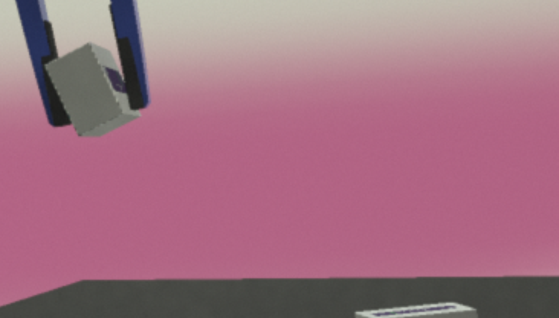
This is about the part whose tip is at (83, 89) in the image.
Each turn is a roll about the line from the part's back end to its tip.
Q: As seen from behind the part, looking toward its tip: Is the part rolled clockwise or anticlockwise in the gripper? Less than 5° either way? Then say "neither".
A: clockwise
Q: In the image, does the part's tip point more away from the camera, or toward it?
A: toward
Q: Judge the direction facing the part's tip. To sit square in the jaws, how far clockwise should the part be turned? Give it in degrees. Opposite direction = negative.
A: 14
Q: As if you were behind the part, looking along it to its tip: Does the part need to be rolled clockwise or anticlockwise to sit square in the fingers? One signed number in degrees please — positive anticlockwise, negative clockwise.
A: 14
